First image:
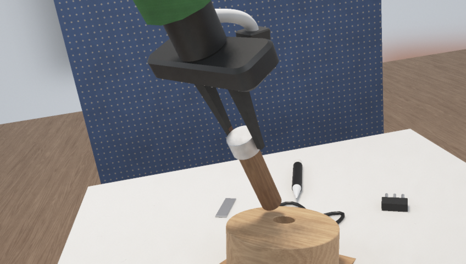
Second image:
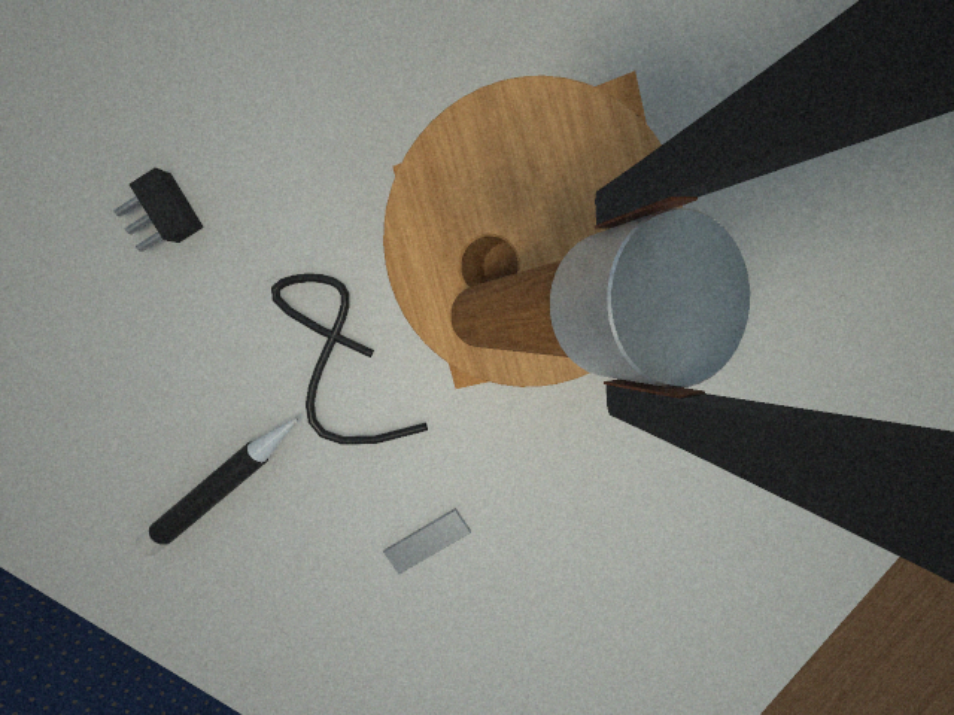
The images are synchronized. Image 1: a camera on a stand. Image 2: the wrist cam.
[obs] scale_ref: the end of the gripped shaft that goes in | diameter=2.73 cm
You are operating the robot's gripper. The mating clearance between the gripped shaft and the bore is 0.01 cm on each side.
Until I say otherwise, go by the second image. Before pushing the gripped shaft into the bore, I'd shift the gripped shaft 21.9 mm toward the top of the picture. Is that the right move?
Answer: Not yet. Tilt the gripped shaft's tail end 33 deg to the left and 7 deg toward the bottom of the picture, pivoting on its tip. Then make that move, and slide it straight in.
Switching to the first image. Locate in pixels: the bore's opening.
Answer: (283, 219)
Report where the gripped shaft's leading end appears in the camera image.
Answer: (271, 202)
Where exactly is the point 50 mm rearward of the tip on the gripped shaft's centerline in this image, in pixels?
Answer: (259, 175)
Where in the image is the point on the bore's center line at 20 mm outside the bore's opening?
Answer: (284, 203)
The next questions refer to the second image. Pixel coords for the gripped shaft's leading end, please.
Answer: (480, 316)
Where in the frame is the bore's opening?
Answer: (488, 266)
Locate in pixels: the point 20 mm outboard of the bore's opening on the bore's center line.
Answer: (477, 265)
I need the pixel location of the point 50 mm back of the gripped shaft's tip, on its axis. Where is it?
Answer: (530, 312)
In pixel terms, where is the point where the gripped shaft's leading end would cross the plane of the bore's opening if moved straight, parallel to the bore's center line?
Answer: (488, 313)
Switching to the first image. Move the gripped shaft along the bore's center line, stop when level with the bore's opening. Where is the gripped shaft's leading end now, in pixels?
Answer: (271, 214)
